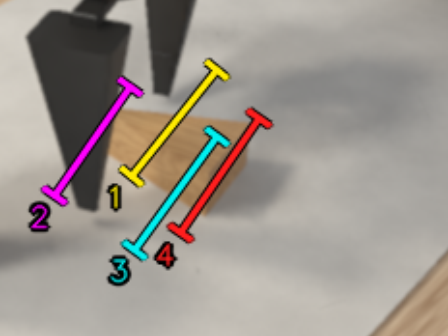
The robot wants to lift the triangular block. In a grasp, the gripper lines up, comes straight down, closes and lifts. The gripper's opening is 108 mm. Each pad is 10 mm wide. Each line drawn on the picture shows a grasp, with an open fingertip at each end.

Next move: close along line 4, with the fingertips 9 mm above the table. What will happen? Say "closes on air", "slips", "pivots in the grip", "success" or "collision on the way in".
success
